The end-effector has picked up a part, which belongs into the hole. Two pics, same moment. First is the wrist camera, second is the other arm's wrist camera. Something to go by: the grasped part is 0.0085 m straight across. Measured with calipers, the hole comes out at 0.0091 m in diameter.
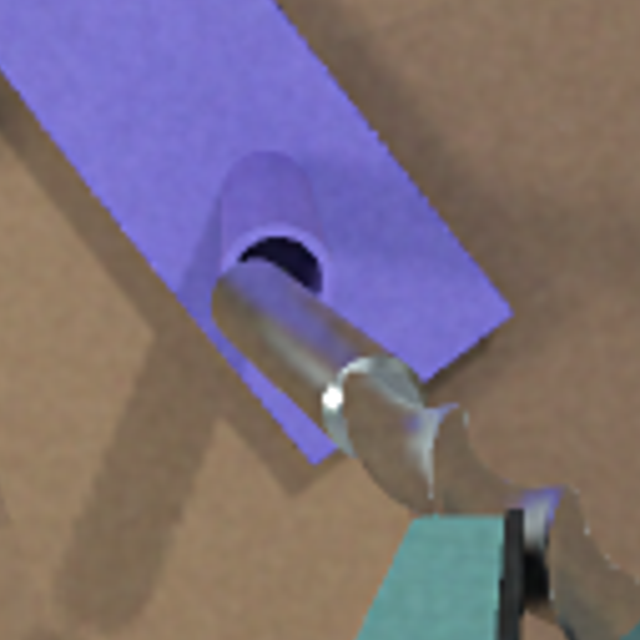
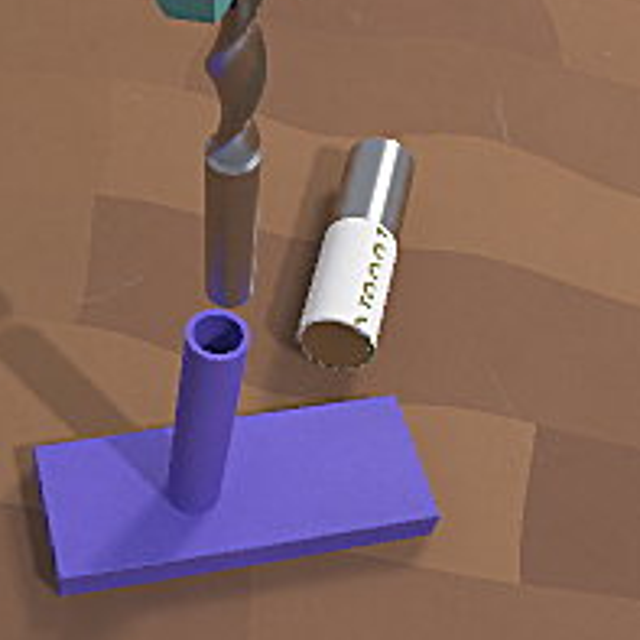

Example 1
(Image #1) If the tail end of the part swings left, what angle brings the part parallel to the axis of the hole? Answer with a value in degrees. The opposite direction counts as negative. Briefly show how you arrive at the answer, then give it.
Leading end at x=251, y=301
50 mm back along its center line: x=408, y=435
If it were straight, that would be at x=261, y=444
The difference has a component of 147.8 px right
At about 13.68 px/mm, that's 147.8 / 13.68 = 10.8 mm
Its tail end leans asin(10.8 / 50) = 12° that way, so its leading end points left
=> +12

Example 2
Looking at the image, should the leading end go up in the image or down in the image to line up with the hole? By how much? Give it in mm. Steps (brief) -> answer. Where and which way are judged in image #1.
Leading end at x=251, y=301, hole at x=277, y=280
Gap along the axis ≈ 9.6 mm
Pushed straight in, it lands at x=250, y=281
Its miss has a component of 0.2 px down in the image
Scale that way ≈ 9.75 px/mm
Offset = 0.2 / 9.75 = 0.0 mm
=> 0.0 mm

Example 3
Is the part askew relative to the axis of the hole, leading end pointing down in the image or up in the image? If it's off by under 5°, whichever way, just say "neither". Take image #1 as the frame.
neither
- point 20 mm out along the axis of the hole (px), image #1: x=283, y=324
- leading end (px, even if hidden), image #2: x=228, y=289
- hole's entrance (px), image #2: x=217, y=334
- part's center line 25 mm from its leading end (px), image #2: x=231, y=212
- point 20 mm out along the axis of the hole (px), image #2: x=229, y=260
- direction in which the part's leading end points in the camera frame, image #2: [0.07, 0.36, 0.93]
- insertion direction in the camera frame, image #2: [-0.02, 0.54, 0.84]
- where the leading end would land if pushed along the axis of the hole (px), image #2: x=223, y=323

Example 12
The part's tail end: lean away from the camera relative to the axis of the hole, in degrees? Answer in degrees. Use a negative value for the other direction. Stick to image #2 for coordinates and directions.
-12
